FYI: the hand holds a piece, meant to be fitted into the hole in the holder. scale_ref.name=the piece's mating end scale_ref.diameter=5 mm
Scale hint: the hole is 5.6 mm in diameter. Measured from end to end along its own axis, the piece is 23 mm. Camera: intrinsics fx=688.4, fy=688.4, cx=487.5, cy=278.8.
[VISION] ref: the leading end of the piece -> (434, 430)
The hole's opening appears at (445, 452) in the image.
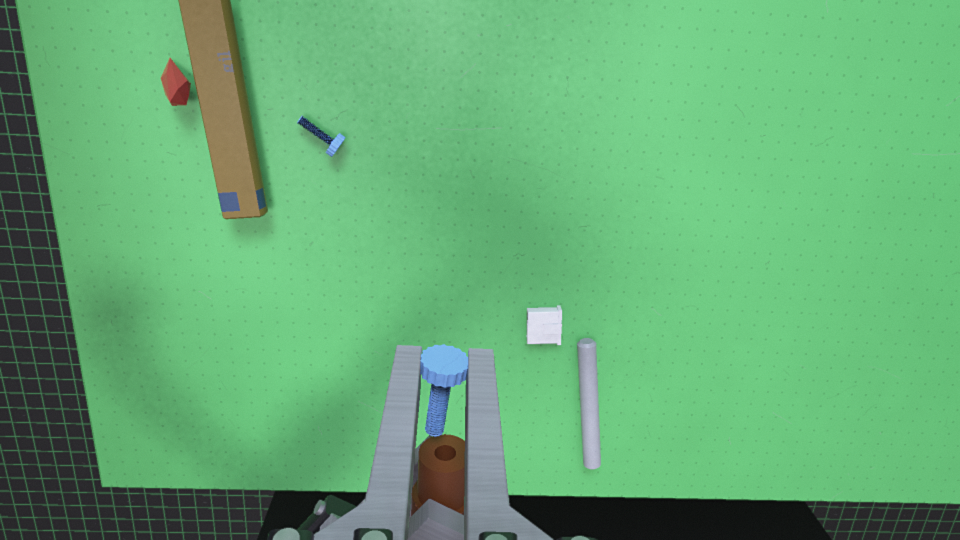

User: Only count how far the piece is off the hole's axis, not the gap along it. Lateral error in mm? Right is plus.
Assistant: -3.1 mm
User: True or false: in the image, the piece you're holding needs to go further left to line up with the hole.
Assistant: False
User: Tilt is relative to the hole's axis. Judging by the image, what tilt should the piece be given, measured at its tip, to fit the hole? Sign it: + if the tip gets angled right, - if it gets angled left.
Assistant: 5°
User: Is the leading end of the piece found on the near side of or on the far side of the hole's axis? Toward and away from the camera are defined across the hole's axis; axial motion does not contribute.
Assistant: far side
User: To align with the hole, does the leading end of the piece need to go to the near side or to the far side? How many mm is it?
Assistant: 4.2 mm to the near side
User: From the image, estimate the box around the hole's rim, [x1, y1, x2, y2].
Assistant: [434, 445, 456, 460]
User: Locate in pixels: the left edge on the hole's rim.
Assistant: (434, 452)
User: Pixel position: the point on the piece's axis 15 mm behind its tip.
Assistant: (441, 384)
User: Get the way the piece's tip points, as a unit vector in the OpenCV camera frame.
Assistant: [-0.15, 0.85, 0.50]
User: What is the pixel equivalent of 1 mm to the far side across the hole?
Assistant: 2.8
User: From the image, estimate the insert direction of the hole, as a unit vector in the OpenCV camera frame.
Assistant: [-0.07, 0.86, 0.50]
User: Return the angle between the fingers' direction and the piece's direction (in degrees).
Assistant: 95
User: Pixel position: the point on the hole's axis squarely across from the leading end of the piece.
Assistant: (445, 442)
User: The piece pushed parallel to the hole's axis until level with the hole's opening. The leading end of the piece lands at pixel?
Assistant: (433, 440)
